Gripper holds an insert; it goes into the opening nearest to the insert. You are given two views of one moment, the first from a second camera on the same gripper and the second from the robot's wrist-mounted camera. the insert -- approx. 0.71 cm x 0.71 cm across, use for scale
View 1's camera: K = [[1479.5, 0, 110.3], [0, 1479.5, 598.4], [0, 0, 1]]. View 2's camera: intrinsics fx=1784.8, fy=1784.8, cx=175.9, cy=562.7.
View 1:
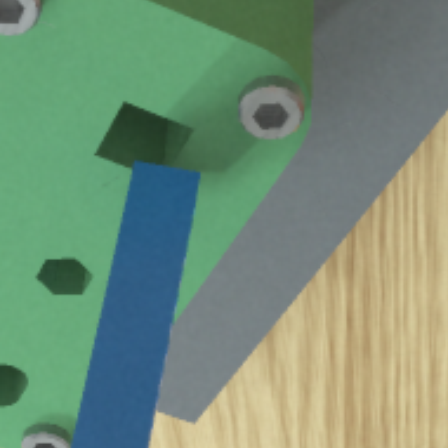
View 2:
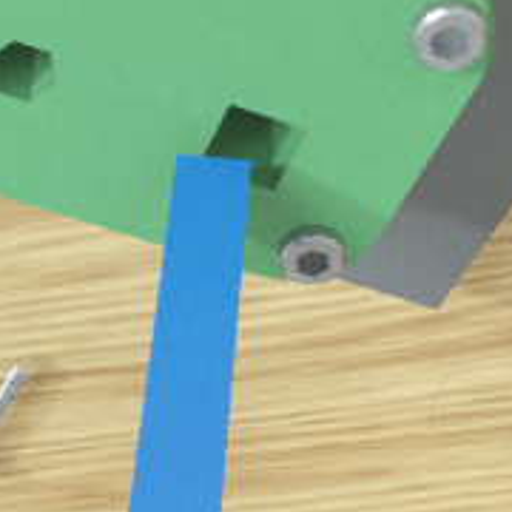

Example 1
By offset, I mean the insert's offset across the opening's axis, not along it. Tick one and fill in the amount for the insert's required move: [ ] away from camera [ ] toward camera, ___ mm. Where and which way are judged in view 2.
Toward camera, 2.5 mm

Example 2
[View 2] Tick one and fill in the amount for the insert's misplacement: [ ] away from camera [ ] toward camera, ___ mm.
Away from camera, 2.5 mm

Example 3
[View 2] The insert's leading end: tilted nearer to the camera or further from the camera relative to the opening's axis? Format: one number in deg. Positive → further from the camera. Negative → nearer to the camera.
5.4

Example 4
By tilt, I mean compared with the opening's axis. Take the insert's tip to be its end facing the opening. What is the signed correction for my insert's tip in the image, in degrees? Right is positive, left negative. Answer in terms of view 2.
-3.4°

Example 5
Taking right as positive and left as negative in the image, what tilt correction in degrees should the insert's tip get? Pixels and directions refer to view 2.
-3.4°

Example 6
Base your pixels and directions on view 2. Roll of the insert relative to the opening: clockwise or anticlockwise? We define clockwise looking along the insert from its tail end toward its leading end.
Anticlockwise

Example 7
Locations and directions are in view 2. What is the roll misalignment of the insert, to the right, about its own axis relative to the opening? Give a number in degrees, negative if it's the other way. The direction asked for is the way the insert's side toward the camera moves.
-19.0
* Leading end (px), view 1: [164, 189]
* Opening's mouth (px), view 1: [143, 142]
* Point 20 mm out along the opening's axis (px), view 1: [129, 282]
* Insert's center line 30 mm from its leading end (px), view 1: [117, 418]
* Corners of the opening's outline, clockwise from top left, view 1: [123, 101], [194, 129], [162, 180], [94, 154]
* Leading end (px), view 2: [211, 188]
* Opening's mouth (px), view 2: [252, 148]
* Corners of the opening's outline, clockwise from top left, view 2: [230, 103], [308, 130], [273, 191], [197, 166]
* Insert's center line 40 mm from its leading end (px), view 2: [179, 478]
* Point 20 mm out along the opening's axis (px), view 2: [254, 294]
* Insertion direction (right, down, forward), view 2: [0.02, -0.79, 0.61]
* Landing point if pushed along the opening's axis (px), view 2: [211, 169]
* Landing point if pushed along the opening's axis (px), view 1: [166, 171]

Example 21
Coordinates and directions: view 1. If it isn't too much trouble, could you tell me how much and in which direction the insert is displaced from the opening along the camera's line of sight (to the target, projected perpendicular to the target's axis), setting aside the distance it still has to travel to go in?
3.8 mm away from the camera

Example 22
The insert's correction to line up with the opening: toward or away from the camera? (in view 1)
Toward
